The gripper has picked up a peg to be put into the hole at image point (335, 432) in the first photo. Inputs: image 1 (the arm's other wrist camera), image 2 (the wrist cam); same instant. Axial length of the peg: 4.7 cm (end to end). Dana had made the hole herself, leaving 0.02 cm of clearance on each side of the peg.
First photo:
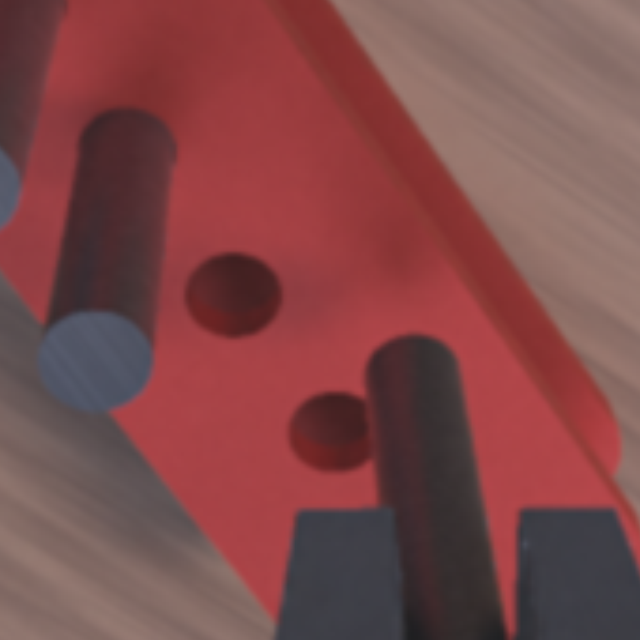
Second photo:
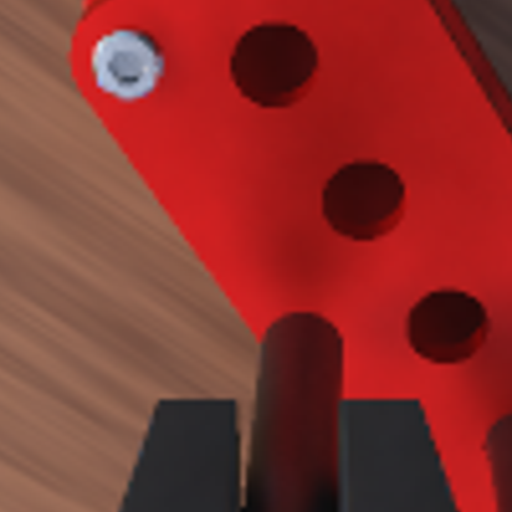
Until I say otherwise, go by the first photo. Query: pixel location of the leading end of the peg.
(412, 375)

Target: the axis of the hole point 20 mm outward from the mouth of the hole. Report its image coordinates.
(340, 588)

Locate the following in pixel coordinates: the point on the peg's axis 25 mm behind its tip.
(444, 596)

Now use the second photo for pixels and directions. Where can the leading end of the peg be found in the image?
(302, 350)

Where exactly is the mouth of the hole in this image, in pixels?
(364, 201)

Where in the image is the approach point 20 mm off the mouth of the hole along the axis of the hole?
(371, 289)

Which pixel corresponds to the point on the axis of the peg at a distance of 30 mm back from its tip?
(291, 499)

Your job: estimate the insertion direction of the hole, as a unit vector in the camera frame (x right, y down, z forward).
[0.01, -0.54, 0.84]

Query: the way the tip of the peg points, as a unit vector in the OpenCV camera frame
[0.05, -0.50, 0.87]

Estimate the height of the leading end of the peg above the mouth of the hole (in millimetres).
8.9 mm

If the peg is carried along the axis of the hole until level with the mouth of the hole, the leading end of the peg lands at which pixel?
(301, 309)

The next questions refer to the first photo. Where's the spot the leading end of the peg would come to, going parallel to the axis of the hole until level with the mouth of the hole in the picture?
(406, 314)

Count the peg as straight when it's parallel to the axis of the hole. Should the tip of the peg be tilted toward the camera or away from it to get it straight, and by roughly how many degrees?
Away from the camera, 3°

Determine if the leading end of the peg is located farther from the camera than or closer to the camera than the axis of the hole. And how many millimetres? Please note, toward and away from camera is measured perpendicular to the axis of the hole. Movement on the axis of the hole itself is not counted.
closer, 11.0 mm

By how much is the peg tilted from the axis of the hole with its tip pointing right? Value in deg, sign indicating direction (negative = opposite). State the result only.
-2

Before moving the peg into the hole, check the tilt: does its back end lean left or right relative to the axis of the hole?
right
